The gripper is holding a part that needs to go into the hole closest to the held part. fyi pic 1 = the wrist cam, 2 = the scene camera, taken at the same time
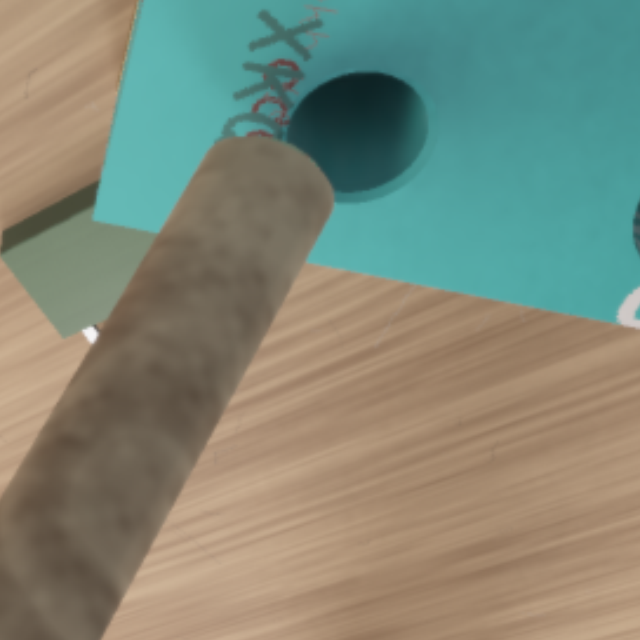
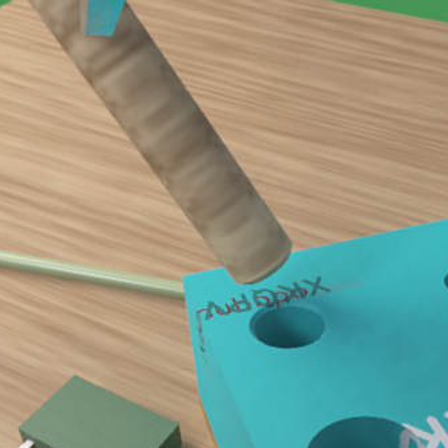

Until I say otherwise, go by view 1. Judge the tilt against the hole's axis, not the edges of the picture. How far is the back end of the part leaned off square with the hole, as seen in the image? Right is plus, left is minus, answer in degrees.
-26°
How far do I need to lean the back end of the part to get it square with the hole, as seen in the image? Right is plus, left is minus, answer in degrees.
26°
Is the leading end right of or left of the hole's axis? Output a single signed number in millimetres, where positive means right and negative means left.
-10.9
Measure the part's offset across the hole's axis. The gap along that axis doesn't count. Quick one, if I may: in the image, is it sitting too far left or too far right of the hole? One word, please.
left
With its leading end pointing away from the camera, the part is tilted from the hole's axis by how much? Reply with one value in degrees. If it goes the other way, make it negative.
-19
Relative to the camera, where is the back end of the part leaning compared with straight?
Away from the camera
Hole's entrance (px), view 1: (356,138)
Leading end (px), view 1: (273,173)
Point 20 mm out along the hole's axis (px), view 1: (367,213)
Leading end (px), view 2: (267,267)
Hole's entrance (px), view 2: (289,323)
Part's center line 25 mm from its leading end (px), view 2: (211,189)
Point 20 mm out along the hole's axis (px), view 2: (285,257)
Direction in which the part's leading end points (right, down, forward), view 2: [0.55, 0.75, 0.36]
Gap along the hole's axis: 11.0 mm
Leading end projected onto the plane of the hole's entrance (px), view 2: (269,302)
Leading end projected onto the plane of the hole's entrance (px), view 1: (272,135)
